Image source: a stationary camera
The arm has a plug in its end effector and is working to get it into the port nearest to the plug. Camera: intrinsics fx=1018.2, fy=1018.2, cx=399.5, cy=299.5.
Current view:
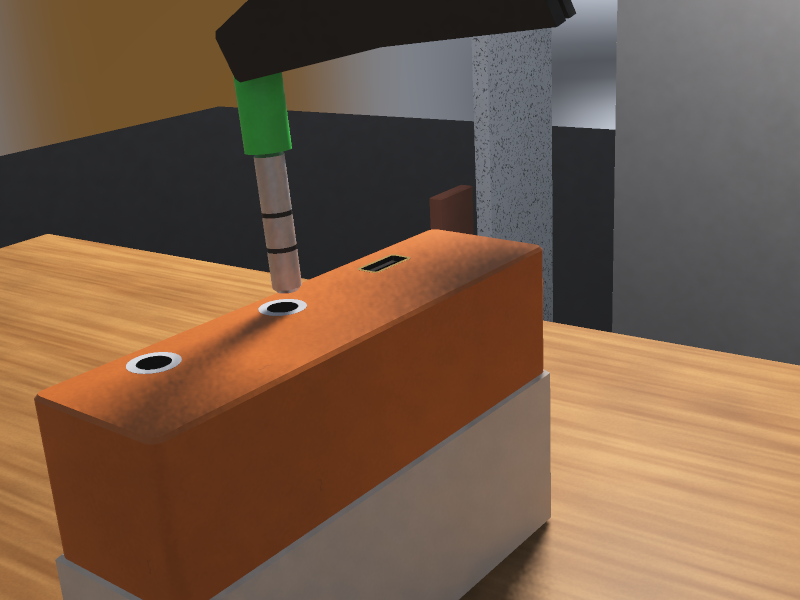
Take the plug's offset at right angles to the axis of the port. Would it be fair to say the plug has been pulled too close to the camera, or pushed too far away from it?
pushed

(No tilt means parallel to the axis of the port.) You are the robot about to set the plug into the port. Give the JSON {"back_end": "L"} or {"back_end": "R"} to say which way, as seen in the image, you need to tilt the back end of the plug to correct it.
{"back_end": "R"}

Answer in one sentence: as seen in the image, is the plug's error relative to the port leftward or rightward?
Its error is rightward.

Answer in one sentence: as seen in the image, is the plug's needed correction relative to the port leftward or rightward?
Its needed correction is leftward.

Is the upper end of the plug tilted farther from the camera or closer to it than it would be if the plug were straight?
farther
